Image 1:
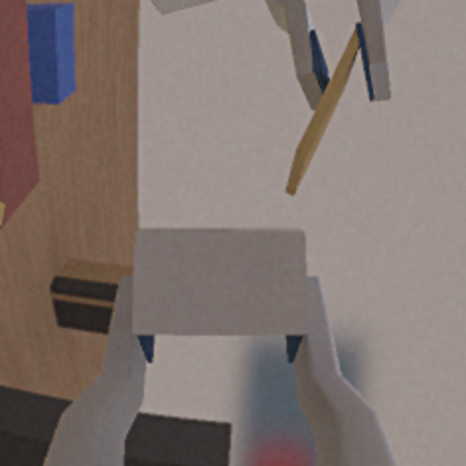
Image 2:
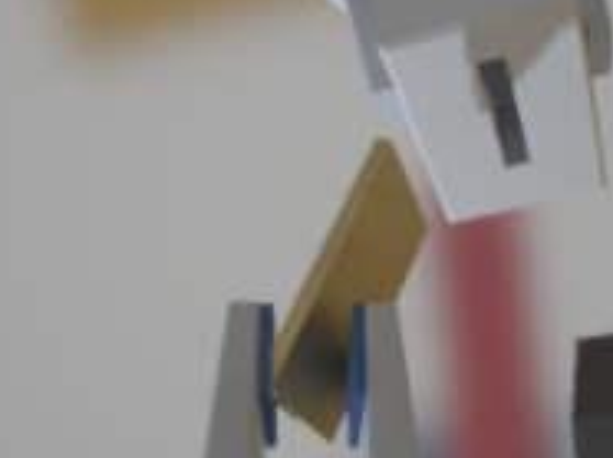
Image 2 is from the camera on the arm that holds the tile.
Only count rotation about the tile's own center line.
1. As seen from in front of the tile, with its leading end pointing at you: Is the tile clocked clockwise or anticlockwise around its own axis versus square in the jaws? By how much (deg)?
Clockwise, 21°
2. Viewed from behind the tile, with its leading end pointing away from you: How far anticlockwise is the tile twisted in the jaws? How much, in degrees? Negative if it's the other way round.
21
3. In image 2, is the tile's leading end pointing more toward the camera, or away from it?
Away
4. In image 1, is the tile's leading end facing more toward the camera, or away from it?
Toward
